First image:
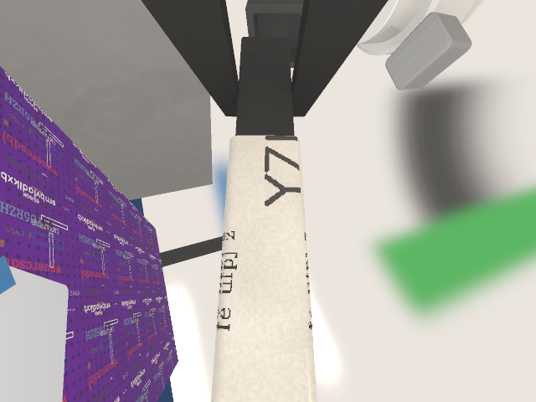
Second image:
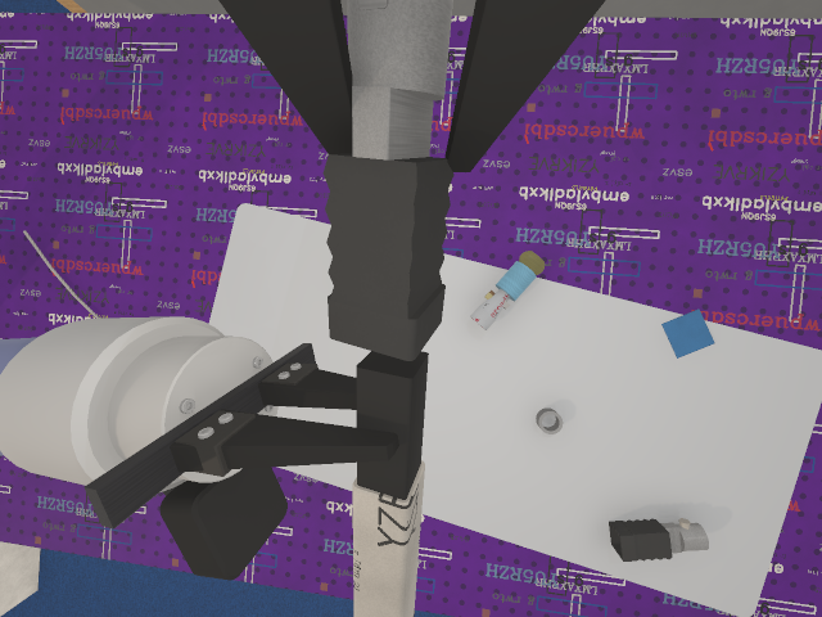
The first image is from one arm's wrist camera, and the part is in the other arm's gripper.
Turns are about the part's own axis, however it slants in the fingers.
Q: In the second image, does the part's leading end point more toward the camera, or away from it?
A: away
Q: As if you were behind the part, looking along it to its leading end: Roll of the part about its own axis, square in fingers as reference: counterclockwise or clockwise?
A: clockwise
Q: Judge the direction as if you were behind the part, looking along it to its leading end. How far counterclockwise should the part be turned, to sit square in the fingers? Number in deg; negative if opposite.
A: 23
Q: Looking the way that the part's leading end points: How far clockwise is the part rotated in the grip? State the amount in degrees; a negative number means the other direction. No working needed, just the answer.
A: 23
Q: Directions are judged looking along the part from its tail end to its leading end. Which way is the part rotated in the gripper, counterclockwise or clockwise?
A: clockwise
